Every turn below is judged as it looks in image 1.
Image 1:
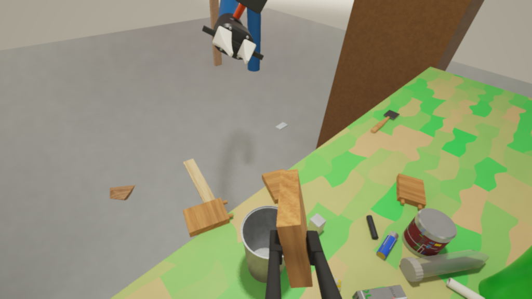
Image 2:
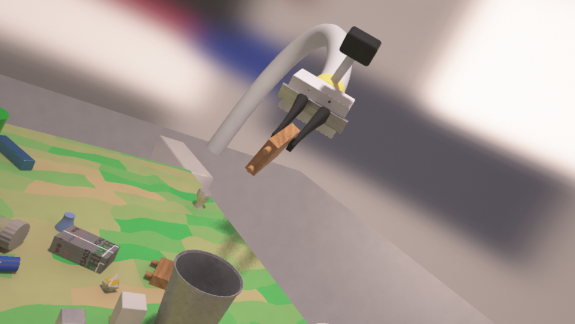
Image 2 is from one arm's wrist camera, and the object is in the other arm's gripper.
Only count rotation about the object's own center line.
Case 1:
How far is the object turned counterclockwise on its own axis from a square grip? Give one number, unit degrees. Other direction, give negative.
12
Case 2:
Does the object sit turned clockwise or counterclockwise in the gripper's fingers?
counterclockwise
